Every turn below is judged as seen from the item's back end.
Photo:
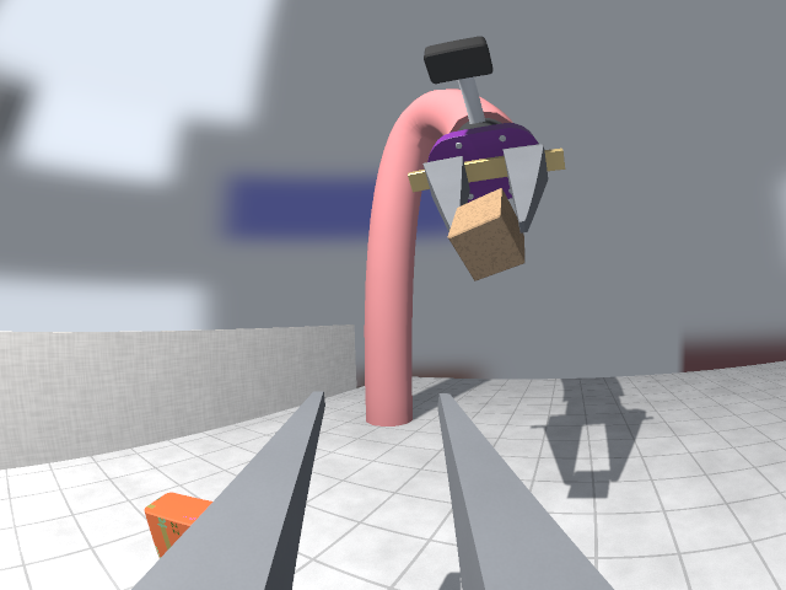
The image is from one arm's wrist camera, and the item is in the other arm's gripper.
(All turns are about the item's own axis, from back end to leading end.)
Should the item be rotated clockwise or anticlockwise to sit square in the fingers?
anticlockwise

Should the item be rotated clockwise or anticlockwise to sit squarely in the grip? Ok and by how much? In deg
anticlockwise, 18 degrees
